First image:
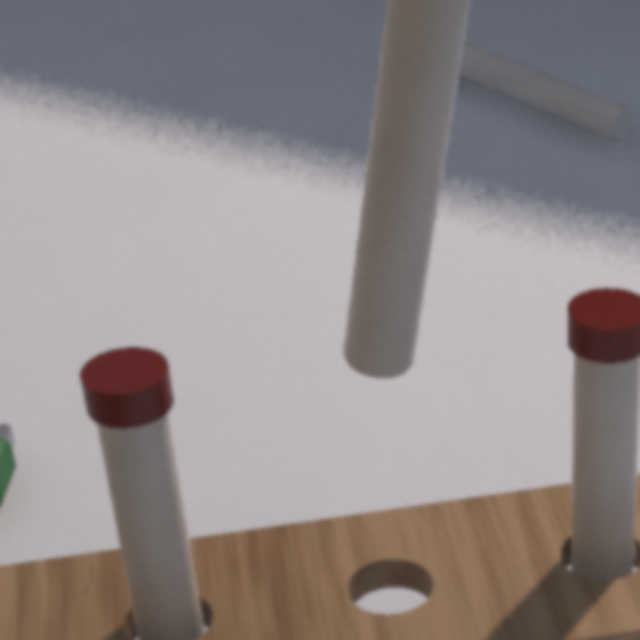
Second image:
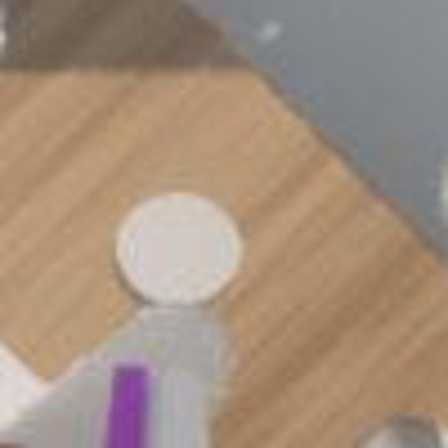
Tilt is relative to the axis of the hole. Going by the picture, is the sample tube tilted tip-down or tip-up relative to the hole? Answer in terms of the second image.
tip-down
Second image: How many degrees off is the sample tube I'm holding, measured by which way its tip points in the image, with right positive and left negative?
7°
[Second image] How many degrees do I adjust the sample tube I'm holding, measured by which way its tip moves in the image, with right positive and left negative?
-7°
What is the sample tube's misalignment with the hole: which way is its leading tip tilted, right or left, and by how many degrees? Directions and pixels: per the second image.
Right, 7 degrees
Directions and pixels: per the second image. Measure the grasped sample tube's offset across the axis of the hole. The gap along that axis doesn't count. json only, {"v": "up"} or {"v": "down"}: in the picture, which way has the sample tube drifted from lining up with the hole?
{"v": "up"}
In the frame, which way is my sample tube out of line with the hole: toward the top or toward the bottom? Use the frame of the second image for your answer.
top
